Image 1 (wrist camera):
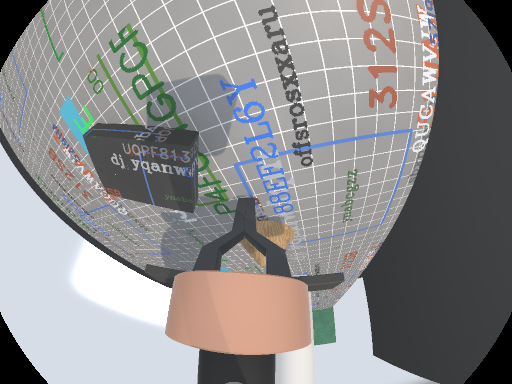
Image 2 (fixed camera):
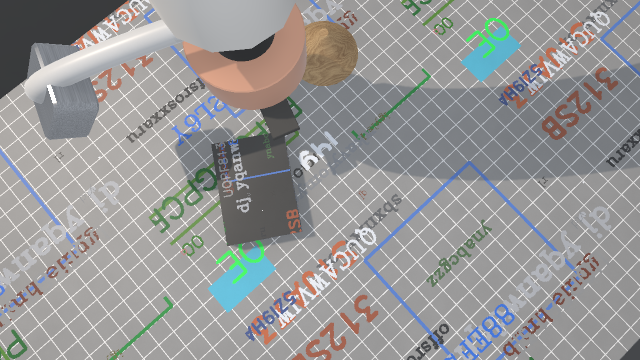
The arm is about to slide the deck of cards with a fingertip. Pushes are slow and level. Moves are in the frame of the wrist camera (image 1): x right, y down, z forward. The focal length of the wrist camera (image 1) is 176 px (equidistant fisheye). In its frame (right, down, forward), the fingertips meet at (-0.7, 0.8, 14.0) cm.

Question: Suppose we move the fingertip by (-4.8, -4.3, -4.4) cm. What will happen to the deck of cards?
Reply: It slides, and turns counterclockwise by about 30° (seen from above).

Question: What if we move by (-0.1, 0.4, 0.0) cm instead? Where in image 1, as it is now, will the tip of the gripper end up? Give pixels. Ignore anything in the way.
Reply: (245, 207)

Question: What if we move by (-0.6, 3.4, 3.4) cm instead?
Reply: (243, 234)
